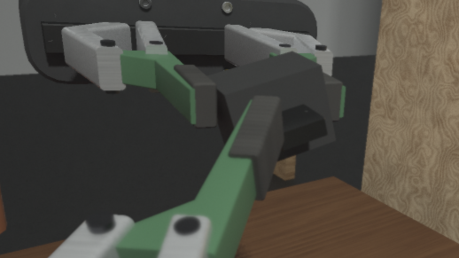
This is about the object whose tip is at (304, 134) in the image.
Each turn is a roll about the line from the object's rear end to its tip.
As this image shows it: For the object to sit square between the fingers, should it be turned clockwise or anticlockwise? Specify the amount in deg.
Clockwise, 16°
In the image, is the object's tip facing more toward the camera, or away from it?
Toward
